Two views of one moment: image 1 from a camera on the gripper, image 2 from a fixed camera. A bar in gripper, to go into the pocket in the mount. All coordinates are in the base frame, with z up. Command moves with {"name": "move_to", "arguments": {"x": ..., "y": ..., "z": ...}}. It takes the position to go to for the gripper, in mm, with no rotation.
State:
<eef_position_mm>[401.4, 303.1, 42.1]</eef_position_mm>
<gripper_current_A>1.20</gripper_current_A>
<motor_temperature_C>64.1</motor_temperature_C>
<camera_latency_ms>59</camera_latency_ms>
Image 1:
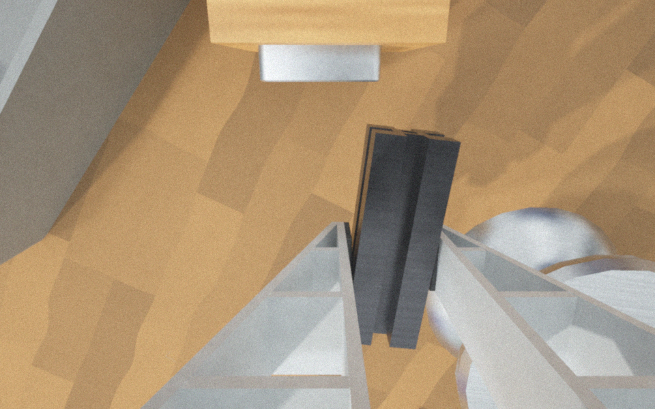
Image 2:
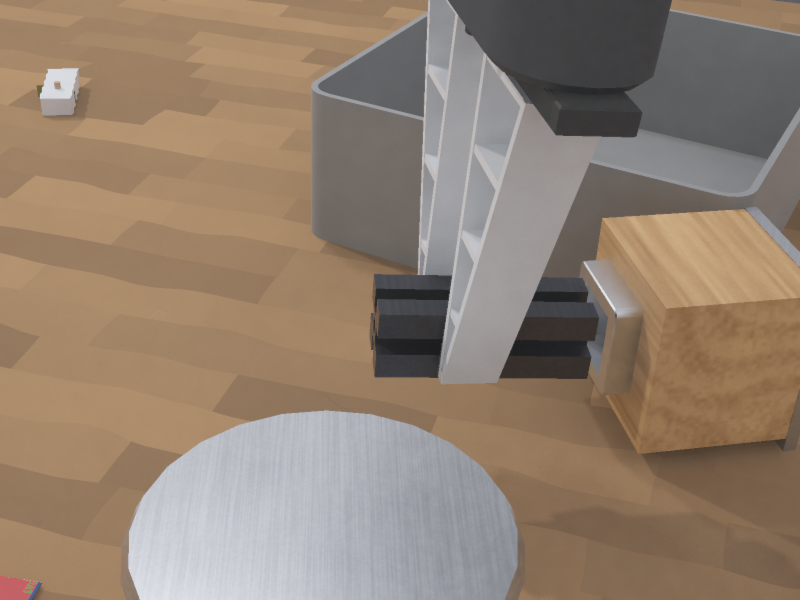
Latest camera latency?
59 ms

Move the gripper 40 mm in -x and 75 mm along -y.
{"name": "move_to", "arguments": {"x": 361.4, "y": 228.1, "z": 42.1}}
